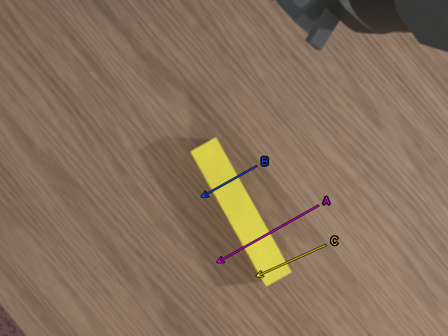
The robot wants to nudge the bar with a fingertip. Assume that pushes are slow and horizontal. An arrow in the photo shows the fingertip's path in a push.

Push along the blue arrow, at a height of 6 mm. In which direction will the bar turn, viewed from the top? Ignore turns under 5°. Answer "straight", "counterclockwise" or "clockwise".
counterclockwise
